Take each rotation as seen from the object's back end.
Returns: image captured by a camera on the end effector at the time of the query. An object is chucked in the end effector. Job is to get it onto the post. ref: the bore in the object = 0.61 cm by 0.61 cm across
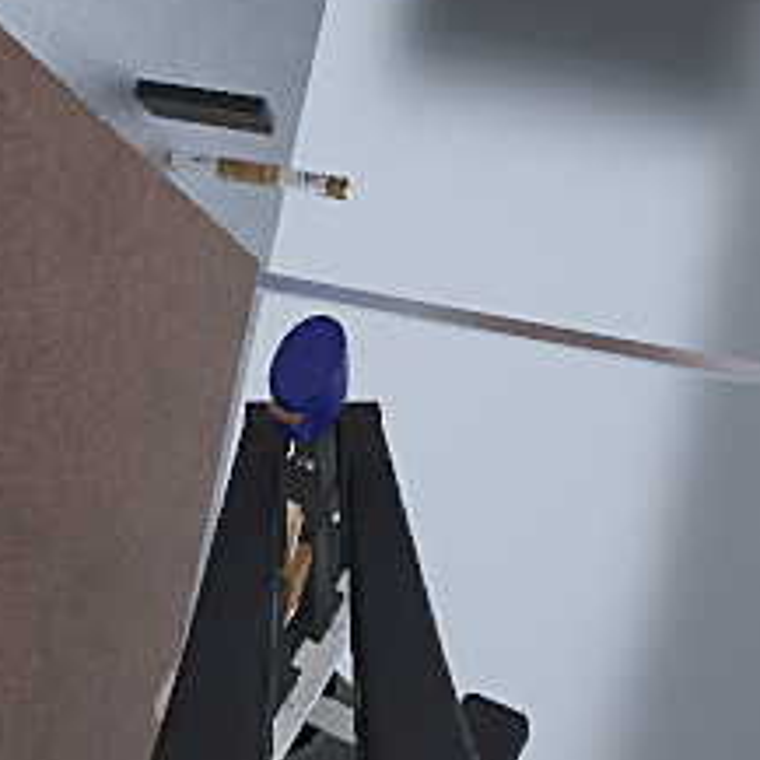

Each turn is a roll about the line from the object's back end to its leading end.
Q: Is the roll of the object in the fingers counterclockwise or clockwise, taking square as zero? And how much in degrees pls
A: 27 degrees clockwise
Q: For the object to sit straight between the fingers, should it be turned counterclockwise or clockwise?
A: Counterclockwise
